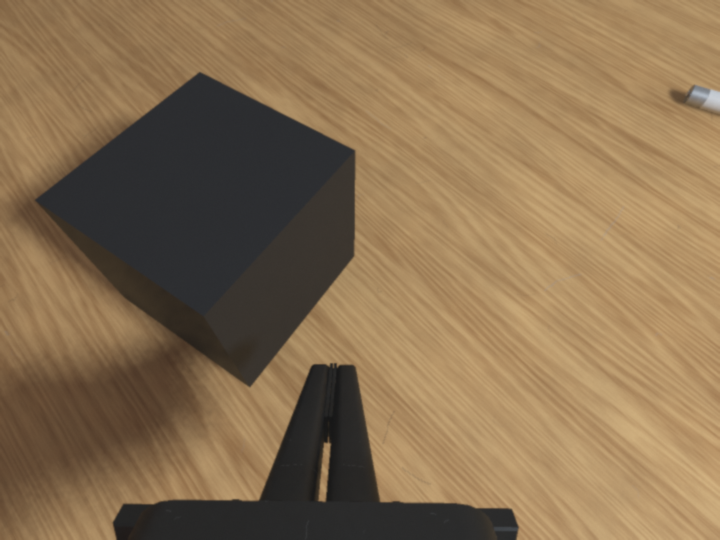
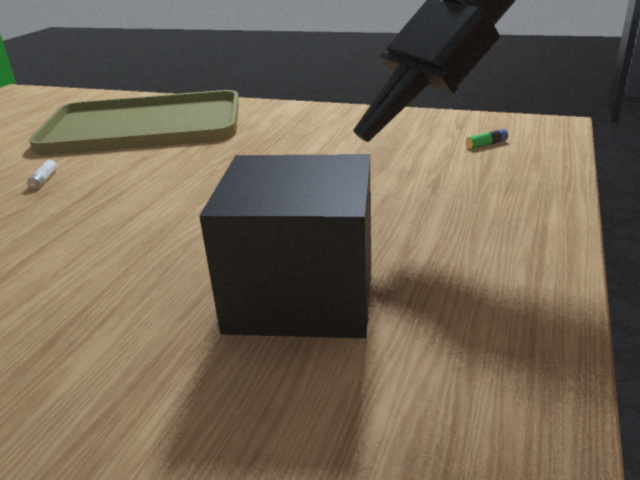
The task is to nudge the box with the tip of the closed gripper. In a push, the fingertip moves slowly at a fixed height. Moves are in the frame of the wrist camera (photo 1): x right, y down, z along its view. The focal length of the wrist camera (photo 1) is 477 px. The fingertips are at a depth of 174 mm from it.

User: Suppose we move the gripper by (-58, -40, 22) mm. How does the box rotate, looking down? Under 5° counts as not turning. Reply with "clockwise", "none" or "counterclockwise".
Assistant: clockwise

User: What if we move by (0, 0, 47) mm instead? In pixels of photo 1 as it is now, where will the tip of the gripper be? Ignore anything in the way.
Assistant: (339, 352)

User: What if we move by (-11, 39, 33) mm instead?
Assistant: (311, 447)

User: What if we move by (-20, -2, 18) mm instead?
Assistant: (286, 359)

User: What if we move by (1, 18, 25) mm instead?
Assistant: (339, 405)
